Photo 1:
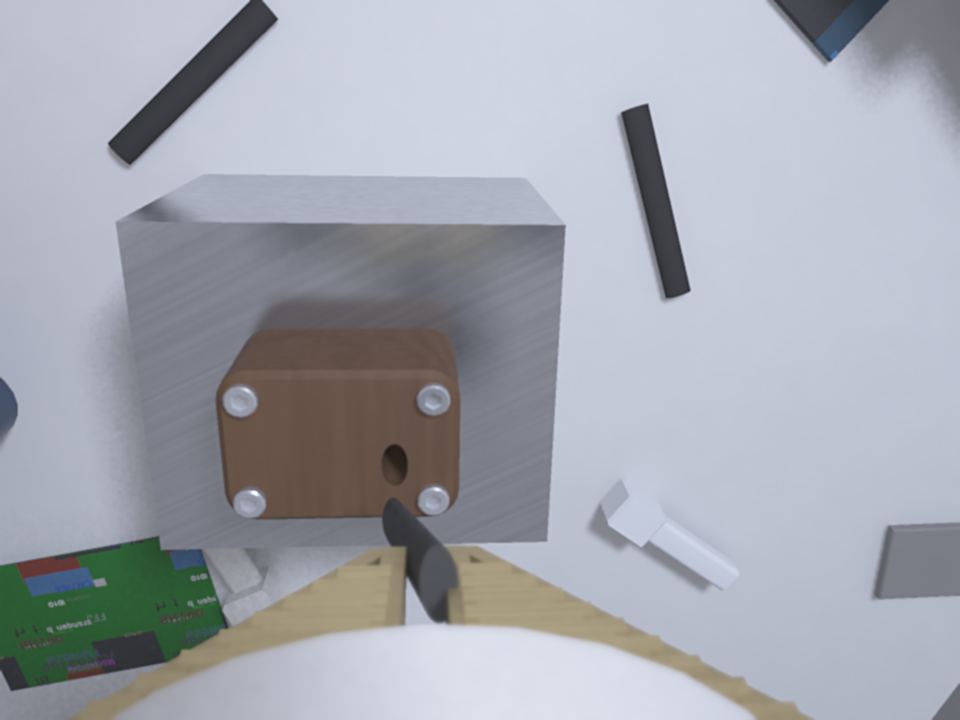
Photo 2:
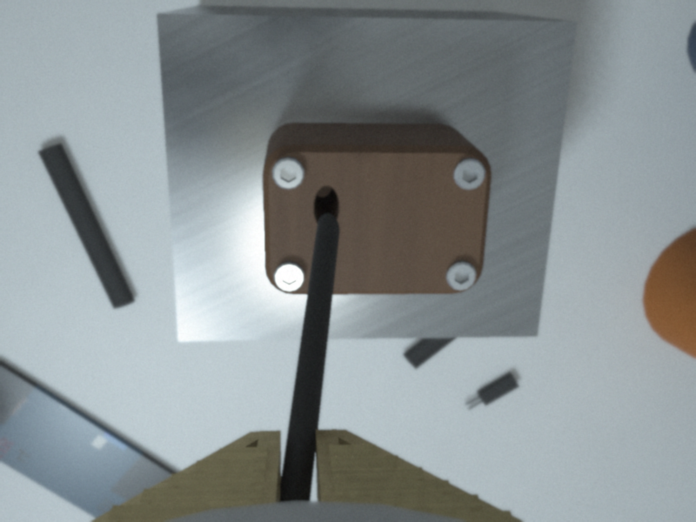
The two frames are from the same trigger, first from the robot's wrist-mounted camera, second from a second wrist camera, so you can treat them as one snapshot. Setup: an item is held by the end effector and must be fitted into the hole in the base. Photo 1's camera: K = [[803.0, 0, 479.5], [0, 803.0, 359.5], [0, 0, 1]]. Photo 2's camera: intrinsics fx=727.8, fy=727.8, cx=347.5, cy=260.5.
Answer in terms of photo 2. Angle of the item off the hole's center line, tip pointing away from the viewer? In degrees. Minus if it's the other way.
-24
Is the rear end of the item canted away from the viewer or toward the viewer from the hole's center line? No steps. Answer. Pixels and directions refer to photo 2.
Away
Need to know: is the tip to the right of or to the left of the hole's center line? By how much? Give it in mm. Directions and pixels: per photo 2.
0 mm
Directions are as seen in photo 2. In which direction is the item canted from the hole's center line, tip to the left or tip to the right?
Right
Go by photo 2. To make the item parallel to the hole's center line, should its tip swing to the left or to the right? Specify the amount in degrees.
Left, 10°
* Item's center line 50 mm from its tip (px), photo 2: [297, 477]
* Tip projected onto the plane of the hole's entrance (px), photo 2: [324, 201]
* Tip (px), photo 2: [328, 230]
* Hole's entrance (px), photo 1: [394, 465]
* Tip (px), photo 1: [393, 520]
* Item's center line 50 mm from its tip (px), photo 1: [426, 567]
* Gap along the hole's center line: 19 mm
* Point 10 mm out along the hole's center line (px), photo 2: [328, 222]
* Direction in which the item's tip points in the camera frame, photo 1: [-0.19, 0.08, 0.98]
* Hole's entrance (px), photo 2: [326, 207]
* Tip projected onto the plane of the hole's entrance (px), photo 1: [397, 470]
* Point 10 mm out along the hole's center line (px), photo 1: [393, 489]
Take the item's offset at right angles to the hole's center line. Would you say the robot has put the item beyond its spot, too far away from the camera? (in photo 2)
No
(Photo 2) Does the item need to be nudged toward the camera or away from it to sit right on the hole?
Away from it
